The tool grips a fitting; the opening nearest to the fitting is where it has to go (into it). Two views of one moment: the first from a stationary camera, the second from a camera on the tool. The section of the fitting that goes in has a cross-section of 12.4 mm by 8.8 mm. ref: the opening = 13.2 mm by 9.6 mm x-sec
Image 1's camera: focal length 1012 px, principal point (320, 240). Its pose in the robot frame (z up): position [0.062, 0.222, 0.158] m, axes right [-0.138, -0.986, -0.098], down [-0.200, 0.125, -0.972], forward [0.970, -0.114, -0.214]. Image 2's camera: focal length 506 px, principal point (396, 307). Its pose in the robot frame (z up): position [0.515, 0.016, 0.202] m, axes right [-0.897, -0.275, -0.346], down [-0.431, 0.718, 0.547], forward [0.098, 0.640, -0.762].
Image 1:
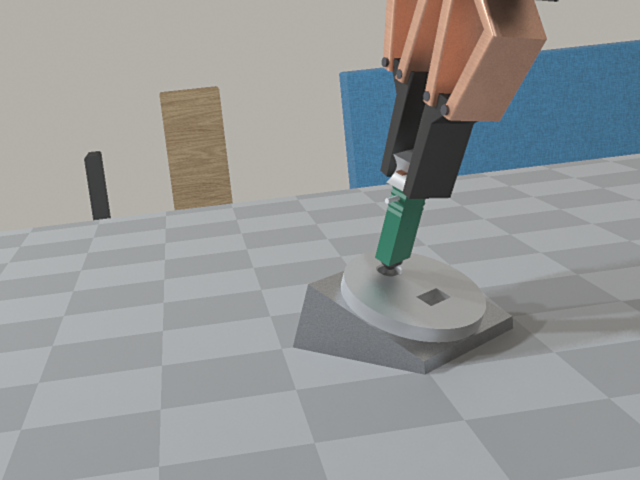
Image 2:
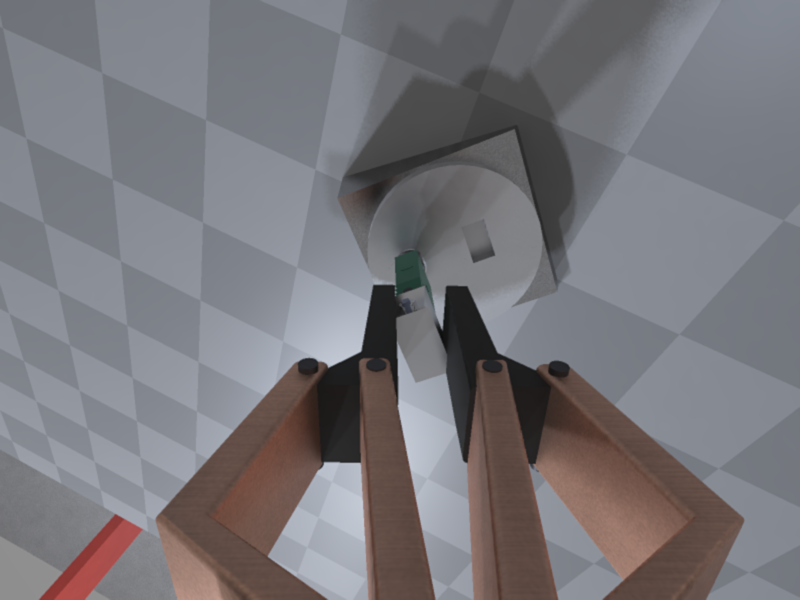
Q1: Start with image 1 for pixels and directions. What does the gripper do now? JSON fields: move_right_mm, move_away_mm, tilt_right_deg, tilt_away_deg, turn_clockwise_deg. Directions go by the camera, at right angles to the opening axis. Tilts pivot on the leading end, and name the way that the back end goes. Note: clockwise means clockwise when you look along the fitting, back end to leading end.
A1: {"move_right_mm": -0.1, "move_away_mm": 0.1, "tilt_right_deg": 0, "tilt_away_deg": 0, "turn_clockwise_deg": 0}
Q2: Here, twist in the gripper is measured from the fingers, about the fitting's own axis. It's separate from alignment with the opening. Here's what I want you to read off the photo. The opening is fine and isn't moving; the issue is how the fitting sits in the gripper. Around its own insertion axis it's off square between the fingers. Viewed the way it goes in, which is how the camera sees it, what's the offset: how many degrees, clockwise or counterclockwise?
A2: 22 degrees counterclockwise
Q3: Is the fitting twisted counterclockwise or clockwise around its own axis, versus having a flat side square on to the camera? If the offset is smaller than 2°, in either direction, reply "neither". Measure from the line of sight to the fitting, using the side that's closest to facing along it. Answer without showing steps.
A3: clockwise
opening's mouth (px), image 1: (389, 269)
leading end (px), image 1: (390, 267)
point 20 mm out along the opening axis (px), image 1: (398, 234)
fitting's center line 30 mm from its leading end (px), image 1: (404, 213)
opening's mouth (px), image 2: (411, 265)
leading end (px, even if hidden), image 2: (412, 266)
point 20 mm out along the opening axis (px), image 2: (414, 286)
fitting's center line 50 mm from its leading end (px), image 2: (419, 328)
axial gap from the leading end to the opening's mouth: 1 mm
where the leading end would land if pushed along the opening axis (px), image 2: (412, 265)
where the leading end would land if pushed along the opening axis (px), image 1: (389, 269)
